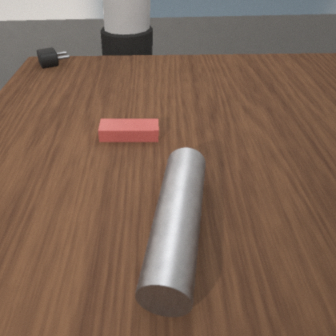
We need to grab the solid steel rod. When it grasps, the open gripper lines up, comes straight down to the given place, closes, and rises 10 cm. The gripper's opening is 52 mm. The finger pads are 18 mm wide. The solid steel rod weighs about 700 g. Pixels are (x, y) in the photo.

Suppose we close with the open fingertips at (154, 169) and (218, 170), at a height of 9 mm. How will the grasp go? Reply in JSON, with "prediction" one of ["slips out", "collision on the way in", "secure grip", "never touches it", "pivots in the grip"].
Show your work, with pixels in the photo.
Way in: clear.
The fingers overlap it by 21 mm from their tips.
Width at the pads: 31 mm
Once gripped, the pads press on it about 5° from head-on.
Weight: about 700 g
Center of mass: (177, 218), 60 mm horizontally from the middle of where it's gripped
That's more twist than the pads can resist.
Answer: {"prediction": "pivots in the grip"}
